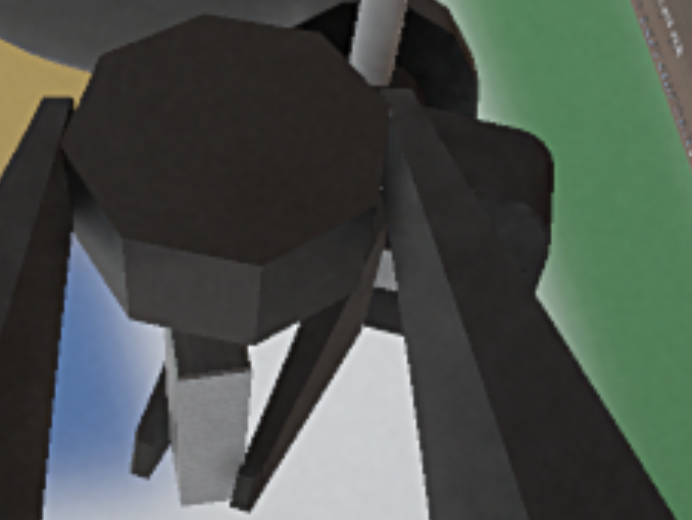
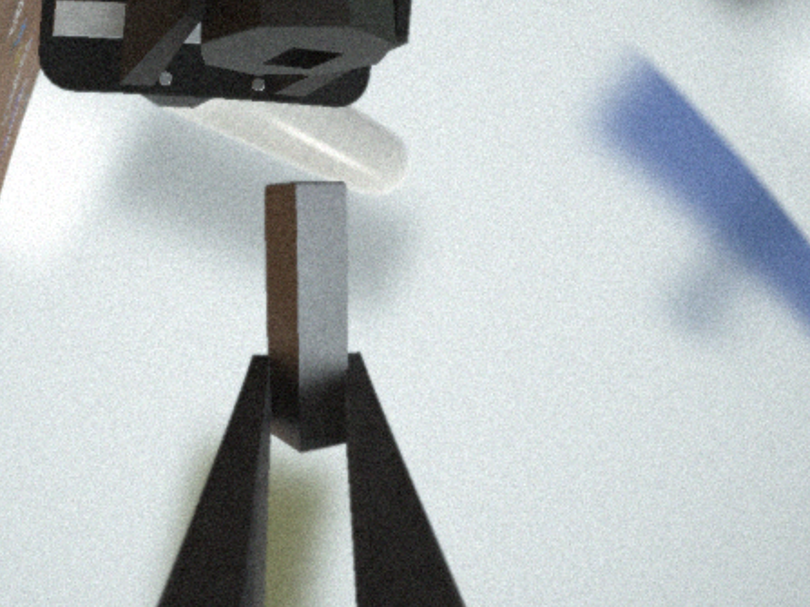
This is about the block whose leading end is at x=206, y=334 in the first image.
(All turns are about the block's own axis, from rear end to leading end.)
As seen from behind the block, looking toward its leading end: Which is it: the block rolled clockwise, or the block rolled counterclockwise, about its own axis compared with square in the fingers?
Clockwise

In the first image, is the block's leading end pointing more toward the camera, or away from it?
Toward
